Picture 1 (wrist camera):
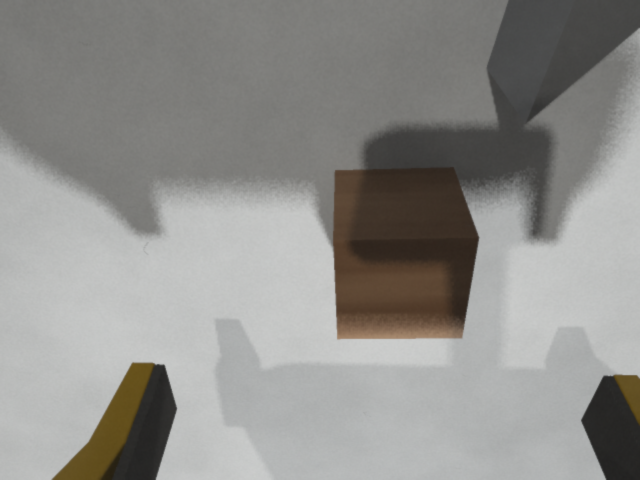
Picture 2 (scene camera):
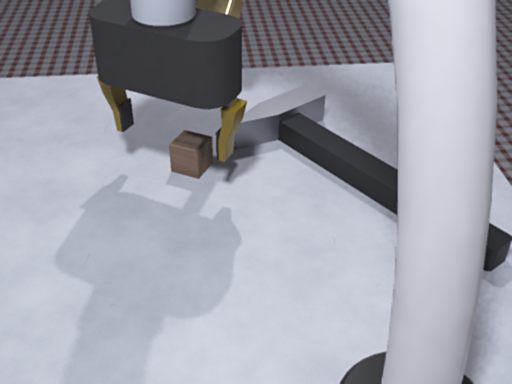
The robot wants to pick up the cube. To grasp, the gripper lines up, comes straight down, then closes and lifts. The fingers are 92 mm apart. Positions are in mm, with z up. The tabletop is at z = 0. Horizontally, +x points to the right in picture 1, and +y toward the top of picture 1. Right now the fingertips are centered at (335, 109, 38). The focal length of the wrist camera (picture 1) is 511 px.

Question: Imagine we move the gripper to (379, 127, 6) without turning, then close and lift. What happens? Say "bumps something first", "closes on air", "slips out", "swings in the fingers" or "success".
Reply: bumps something first

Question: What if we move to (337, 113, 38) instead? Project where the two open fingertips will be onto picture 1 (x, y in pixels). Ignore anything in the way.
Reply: (177, 373) and (607, 385)

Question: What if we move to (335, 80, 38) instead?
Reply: (191, 456) and (554, 467)

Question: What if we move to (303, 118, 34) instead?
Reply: (26, 339) and (447, 350)

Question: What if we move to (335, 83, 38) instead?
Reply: (189, 451) and (557, 462)
